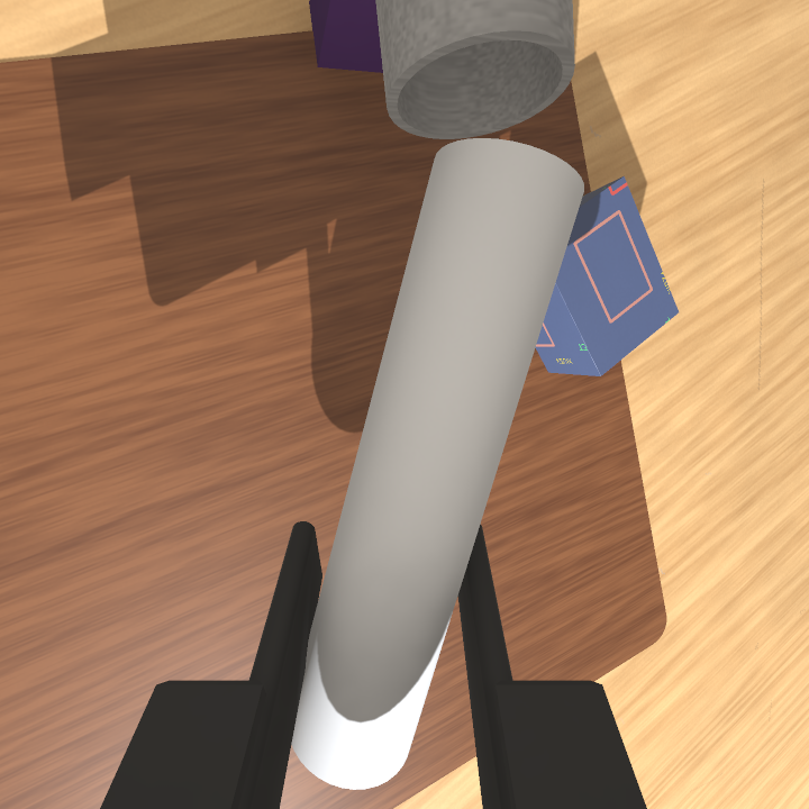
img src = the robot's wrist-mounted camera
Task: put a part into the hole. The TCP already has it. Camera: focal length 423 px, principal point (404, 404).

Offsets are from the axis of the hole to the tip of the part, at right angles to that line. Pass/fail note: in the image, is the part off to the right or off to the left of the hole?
Off to the right

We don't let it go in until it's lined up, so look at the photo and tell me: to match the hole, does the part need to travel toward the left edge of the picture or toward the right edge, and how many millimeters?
Toward the left edge, 3.8 mm

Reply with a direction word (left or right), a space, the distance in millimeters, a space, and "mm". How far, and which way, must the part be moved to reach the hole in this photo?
left 3.8 mm

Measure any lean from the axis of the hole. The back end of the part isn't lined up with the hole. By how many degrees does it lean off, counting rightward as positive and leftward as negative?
-20°

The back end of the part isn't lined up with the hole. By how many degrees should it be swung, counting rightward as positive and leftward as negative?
+20°

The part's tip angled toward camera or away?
away
